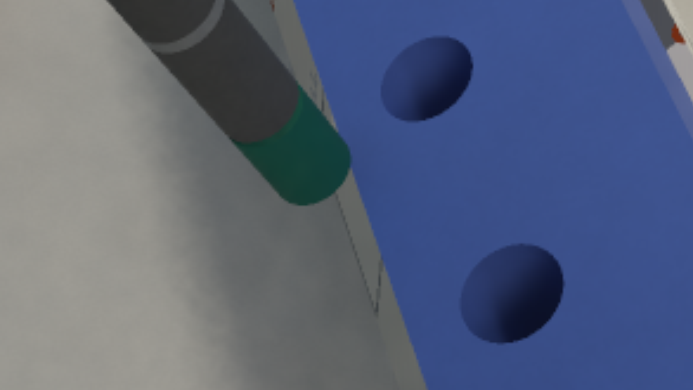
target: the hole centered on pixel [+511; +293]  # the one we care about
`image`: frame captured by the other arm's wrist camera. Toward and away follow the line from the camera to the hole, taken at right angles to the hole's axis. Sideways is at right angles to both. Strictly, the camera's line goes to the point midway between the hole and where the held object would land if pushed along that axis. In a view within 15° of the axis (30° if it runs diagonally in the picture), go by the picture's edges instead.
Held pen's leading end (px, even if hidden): [316, 173]
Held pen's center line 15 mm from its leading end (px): [251, 95]
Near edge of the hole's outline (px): [542, 326]
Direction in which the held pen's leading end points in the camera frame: [0.41, 0.48, 0.78]
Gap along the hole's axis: 1.5 mm
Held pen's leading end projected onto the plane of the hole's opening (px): [323, 180]
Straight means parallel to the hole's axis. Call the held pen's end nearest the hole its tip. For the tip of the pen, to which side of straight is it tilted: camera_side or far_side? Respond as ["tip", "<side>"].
["tip", "far_side"]
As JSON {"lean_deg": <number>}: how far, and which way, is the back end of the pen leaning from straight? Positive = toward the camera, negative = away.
{"lean_deg": 3.5}
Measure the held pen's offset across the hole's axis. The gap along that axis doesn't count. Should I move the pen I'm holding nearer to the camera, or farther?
I should move it nearer.
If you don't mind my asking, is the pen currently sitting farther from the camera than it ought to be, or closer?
farther
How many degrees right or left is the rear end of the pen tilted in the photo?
1.9° right.
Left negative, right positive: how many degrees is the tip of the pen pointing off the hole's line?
-1.9°
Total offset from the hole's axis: 26.8 mm
